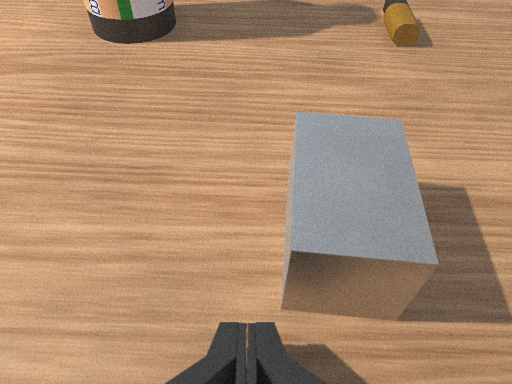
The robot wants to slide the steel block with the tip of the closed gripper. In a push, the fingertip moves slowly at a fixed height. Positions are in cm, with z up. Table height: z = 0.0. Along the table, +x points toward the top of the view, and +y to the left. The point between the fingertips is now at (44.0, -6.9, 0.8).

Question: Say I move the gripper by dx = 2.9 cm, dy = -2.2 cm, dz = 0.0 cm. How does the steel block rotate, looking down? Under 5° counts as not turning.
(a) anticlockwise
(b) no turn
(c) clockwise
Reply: b
